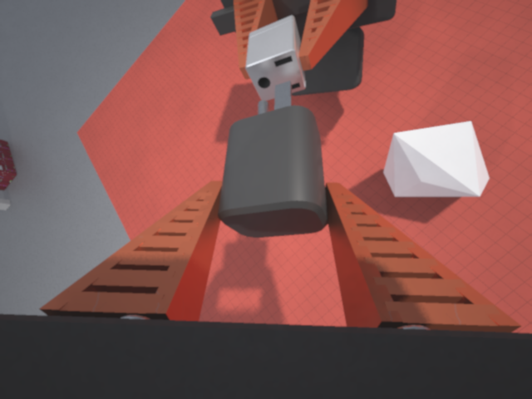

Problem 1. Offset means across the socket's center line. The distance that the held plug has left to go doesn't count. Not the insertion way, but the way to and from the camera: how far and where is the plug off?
2.0 mm too far from the camera
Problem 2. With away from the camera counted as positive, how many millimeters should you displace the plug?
-2.0 mm
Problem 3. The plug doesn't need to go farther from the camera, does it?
No, it doesn't.
